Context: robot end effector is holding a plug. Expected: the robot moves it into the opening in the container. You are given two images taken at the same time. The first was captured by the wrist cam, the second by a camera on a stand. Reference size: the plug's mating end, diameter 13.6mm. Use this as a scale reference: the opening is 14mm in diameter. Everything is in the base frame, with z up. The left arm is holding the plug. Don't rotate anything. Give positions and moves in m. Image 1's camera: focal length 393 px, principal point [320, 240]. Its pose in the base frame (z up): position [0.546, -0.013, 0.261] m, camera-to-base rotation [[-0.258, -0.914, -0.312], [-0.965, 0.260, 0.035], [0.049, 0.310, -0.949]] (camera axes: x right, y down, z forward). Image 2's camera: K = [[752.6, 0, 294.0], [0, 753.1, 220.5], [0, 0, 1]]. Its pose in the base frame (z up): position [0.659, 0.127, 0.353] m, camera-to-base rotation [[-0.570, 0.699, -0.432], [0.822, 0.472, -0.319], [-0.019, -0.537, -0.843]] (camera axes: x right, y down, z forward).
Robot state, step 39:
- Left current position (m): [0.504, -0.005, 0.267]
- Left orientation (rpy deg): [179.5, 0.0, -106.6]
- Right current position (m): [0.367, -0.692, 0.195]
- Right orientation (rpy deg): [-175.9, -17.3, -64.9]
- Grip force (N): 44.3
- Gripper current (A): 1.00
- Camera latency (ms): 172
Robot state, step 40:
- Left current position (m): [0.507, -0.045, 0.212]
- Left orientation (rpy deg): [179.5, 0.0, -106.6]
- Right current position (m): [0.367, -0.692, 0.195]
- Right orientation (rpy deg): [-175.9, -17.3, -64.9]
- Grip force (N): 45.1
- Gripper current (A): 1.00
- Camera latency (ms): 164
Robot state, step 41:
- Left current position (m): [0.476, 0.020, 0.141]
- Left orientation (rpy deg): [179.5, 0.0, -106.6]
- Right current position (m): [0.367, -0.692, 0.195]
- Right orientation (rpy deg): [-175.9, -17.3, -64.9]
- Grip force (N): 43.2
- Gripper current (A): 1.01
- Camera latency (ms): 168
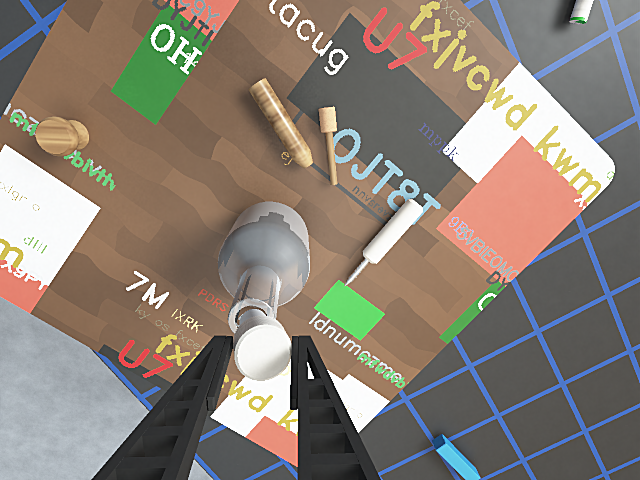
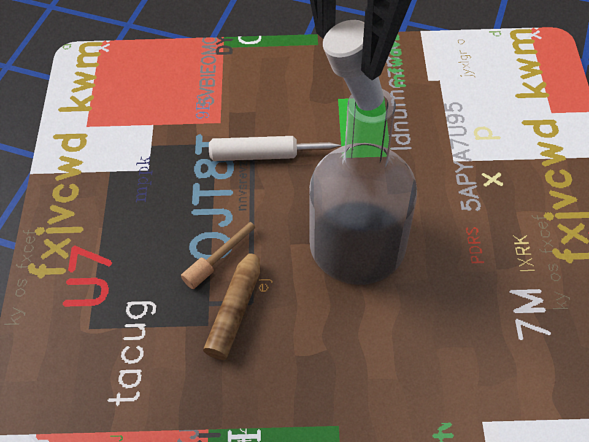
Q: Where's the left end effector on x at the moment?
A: 0.476 m

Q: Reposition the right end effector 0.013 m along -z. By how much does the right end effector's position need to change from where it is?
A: [0.000, 0.000, -0.013]
